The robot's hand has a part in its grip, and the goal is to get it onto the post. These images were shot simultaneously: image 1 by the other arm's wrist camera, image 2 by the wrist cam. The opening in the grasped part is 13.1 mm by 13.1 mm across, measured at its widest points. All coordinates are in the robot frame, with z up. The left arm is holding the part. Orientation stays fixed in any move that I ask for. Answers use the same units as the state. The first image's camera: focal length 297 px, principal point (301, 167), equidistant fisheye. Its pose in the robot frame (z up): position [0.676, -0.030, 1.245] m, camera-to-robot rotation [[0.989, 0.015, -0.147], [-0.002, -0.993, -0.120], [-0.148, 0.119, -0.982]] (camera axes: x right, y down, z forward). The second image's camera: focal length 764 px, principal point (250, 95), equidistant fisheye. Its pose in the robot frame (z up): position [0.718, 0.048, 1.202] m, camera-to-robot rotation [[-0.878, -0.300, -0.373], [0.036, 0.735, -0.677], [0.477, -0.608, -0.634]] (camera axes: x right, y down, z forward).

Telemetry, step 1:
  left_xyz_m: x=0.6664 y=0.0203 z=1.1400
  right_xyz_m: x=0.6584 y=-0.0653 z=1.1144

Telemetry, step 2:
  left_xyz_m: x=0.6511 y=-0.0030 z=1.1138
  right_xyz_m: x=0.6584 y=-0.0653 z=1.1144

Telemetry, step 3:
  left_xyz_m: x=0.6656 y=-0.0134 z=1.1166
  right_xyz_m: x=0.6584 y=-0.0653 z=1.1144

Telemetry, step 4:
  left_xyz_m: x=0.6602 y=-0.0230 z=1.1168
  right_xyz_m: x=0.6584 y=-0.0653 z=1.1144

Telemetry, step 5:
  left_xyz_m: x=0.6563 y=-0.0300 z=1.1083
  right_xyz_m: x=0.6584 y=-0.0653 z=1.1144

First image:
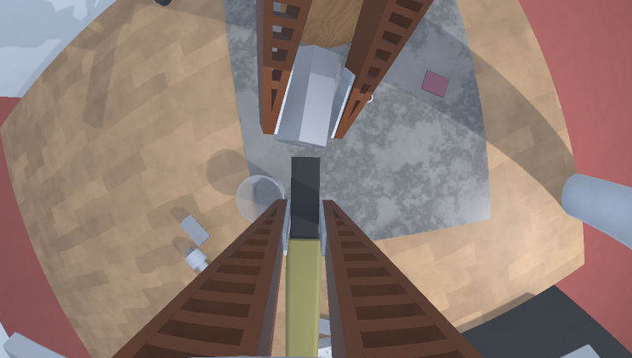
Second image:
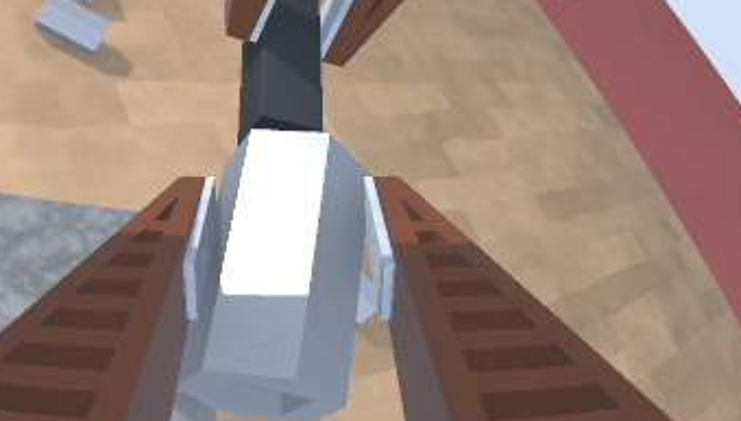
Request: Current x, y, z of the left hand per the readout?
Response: x=0.6563 y=-0.0300 z=1.1083
